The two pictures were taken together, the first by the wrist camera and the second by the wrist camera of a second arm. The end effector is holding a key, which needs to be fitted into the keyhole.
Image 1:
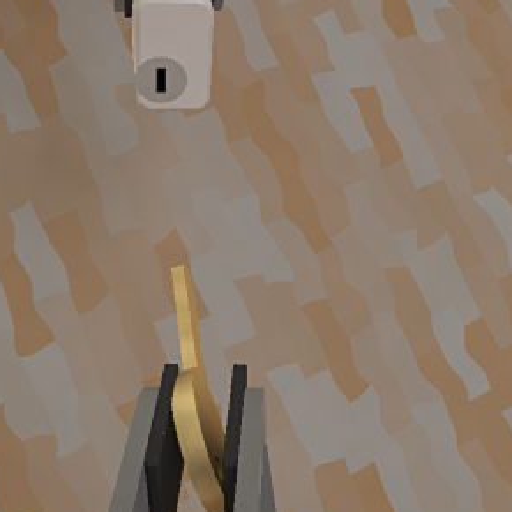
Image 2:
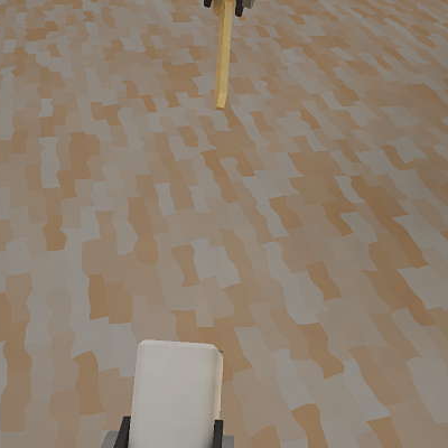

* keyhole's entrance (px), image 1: (161, 80)
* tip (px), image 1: (181, 269)
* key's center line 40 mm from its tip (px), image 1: (205, 447)
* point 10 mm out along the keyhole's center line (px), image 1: (163, 101)
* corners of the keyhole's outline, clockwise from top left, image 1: (156, 68), (166, 68), (166, 92), (155, 92)
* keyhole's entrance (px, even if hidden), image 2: (199, 350)
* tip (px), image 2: (219, 108)
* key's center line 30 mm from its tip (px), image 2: (226, 6)
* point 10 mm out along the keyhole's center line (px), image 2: (202, 310)
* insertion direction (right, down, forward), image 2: [-0.06, 0.98, -0.16]
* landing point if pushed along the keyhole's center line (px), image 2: (199, 350)
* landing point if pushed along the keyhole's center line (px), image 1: (161, 86)
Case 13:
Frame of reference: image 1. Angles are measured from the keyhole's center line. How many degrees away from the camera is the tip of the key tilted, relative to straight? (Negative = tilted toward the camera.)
3°
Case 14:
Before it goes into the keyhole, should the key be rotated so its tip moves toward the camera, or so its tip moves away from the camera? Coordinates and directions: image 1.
It should be rotated so its tip moves toward the camera.
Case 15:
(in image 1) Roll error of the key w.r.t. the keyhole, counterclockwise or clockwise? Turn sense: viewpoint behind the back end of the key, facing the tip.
counterclockwise
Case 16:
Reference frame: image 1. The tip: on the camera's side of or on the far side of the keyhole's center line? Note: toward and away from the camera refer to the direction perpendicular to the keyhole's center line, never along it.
far side
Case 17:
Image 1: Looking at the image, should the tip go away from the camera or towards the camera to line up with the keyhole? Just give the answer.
towards
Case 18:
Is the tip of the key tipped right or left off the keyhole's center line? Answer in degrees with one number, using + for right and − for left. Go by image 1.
-1
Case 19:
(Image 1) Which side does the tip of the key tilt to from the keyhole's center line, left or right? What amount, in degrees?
left, 1°
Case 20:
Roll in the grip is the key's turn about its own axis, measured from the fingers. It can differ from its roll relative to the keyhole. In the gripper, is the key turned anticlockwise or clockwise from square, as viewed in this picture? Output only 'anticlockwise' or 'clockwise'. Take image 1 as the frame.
anticlockwise
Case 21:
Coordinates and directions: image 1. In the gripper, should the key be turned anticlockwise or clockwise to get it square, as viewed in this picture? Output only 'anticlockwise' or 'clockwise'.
clockwise
